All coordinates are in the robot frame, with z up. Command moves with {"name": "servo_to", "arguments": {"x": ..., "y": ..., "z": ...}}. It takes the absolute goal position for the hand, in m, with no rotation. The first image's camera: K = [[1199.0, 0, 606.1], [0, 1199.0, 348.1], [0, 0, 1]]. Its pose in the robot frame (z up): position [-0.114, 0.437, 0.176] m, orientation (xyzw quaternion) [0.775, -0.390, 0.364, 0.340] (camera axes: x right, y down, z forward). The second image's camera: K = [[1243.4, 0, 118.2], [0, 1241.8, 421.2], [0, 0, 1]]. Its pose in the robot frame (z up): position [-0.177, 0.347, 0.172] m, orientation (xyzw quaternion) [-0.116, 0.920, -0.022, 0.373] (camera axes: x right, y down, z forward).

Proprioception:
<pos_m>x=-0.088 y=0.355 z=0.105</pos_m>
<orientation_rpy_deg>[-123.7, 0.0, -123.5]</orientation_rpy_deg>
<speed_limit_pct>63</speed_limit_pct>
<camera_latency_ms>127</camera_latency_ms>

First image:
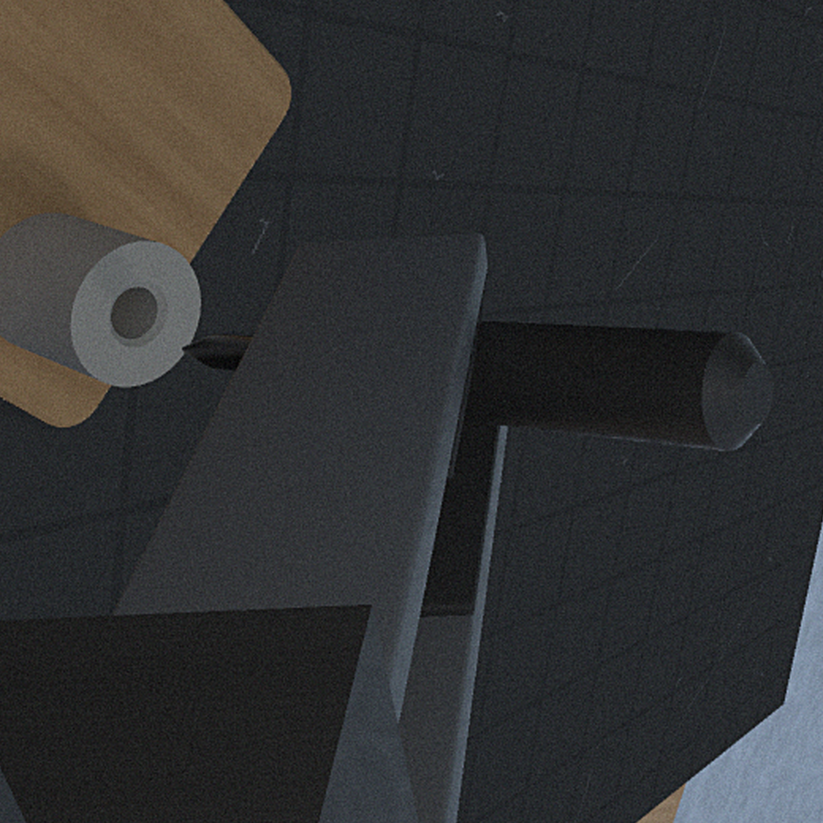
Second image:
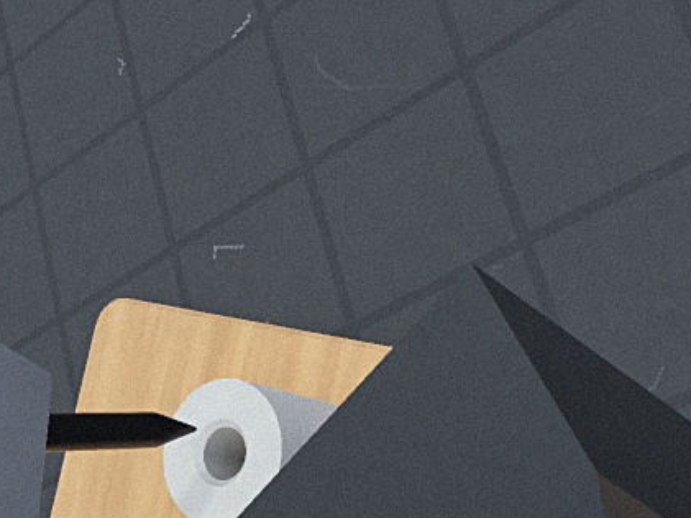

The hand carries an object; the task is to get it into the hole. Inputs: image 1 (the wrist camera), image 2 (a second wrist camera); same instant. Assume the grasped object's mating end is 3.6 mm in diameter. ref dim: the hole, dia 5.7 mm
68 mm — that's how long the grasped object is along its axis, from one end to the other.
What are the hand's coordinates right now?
x=-0.088 y=0.355 z=0.105
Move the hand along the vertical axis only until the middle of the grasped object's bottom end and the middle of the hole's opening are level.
{"name": "servo_to", "arguments": {"x": -0.088, "y": 0.355, "z": 0.099}}
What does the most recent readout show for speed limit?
63%
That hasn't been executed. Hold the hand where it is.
{"name": "servo_to", "arguments": {"x": -0.088, "y": 0.355, "z": 0.105}}
